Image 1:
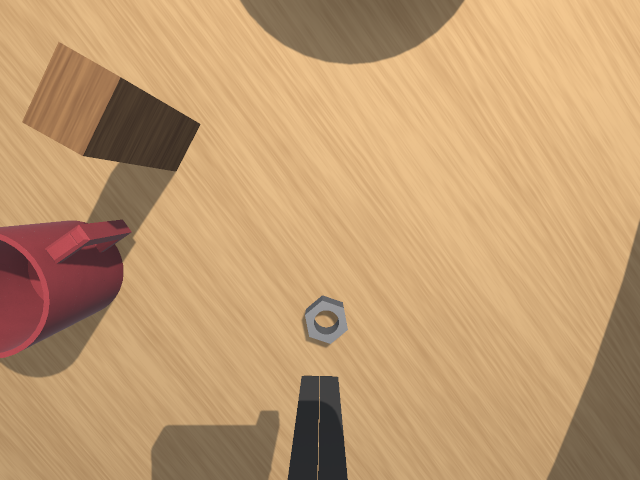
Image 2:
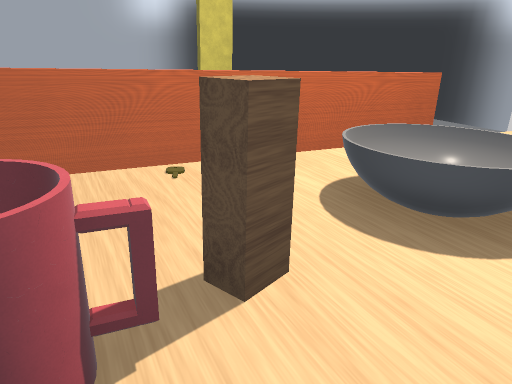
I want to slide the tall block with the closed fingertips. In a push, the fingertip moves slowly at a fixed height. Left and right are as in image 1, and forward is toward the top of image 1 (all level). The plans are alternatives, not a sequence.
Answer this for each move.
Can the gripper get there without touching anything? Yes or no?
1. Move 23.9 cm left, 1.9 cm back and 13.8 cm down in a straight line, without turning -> No
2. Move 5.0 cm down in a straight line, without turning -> Yes
